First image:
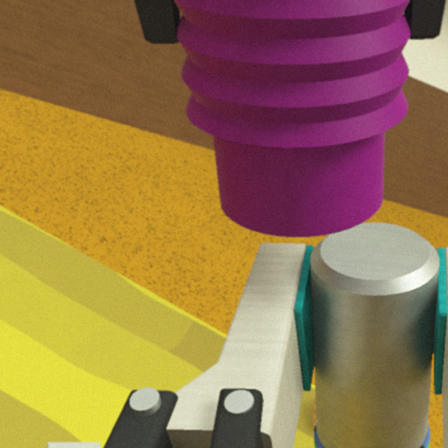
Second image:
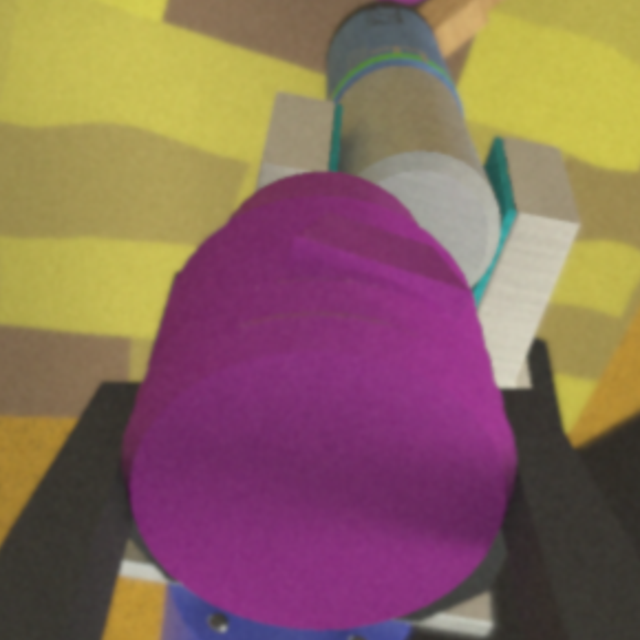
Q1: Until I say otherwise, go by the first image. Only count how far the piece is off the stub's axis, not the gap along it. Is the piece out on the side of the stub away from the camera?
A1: No
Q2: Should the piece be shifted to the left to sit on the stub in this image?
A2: No
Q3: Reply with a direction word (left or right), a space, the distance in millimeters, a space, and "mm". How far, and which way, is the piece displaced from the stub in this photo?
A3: left 14 mm
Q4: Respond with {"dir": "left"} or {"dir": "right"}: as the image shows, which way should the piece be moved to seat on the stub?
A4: {"dir": "right"}
